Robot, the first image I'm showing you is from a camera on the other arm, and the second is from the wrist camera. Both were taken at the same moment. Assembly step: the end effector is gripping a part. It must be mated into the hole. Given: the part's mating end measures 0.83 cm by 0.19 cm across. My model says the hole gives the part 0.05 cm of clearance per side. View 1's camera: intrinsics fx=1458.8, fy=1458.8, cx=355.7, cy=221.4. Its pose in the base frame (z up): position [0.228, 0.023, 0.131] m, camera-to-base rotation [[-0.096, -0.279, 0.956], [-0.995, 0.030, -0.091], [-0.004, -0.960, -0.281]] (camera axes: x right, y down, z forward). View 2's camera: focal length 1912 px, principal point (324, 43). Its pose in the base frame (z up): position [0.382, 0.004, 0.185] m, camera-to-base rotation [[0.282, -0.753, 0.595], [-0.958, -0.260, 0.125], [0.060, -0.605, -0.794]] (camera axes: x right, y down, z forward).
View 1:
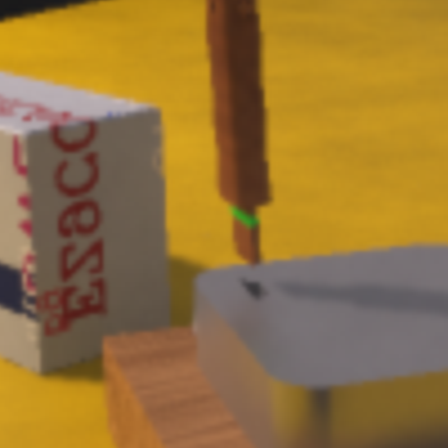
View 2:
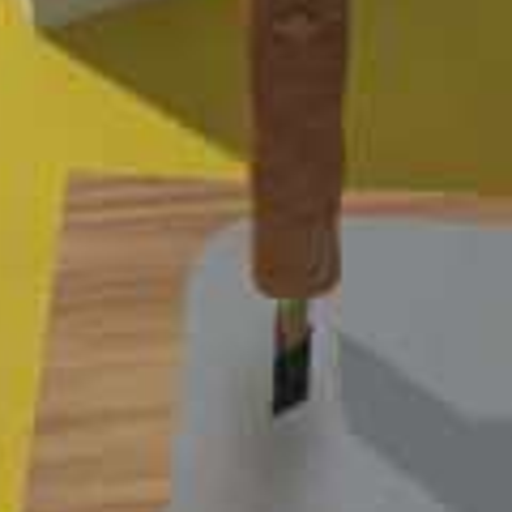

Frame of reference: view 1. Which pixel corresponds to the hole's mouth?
(255, 289)
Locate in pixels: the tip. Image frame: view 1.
(249, 259)
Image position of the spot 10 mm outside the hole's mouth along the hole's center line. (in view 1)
(254, 229)
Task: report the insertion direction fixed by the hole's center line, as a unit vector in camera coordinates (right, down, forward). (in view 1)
[0.00, 0.96, 0.28]
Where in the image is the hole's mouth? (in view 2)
(292, 360)
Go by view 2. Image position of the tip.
(293, 304)
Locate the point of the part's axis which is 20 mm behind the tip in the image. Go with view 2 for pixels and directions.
(293, 154)
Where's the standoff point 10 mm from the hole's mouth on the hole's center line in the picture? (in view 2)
(299, 294)
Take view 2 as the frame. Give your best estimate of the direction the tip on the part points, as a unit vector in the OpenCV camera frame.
[-0.01, 0.61, 0.80]
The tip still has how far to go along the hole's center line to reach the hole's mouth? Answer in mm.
4 mm
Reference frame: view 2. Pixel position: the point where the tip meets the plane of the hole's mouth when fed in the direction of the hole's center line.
(290, 332)
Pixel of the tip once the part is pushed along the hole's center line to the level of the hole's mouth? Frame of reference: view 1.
(250, 284)
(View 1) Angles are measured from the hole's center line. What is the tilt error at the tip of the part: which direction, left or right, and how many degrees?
Right, 3°
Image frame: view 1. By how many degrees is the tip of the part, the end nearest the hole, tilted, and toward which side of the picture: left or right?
3° to the right
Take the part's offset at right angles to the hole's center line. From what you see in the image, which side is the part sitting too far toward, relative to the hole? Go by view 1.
The left
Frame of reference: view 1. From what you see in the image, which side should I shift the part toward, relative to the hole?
The right
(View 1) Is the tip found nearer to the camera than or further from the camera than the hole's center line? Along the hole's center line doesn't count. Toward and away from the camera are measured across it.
Further
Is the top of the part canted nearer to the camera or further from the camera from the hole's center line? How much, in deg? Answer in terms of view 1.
1° nearer
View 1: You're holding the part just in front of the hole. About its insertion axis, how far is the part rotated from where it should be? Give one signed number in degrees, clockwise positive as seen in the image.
-5°
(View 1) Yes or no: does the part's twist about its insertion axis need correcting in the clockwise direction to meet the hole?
Yes
